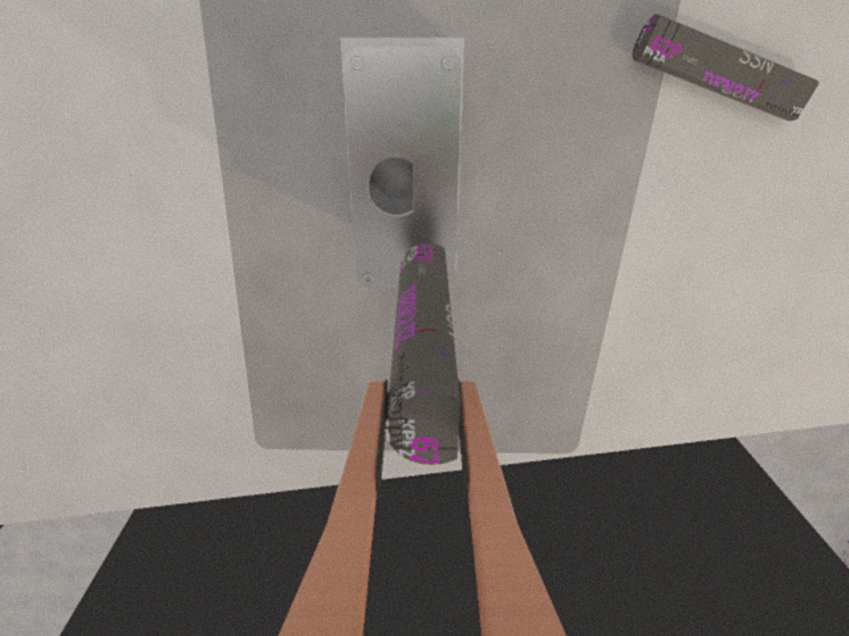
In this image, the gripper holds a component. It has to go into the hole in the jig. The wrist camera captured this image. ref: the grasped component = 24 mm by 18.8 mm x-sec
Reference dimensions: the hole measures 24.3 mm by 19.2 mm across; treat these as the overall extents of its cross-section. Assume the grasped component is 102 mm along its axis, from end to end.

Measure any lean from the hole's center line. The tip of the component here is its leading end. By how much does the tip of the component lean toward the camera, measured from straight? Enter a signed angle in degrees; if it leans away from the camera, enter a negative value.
2°
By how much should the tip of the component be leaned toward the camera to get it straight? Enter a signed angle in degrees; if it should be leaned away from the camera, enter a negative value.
-2°
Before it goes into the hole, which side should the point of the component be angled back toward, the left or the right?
It should be angled back toward the left.
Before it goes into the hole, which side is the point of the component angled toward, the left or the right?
It's angled toward the right.
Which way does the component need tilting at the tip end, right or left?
Left
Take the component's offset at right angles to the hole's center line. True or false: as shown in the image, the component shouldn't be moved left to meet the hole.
False
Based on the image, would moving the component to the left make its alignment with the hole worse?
No
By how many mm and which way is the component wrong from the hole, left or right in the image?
12.3 mm right
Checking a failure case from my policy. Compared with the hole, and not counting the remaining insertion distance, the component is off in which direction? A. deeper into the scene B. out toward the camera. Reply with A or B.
A
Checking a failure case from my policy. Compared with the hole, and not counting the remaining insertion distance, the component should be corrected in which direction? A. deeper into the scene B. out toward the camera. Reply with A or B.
B
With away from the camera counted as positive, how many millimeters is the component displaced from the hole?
29.6 mm
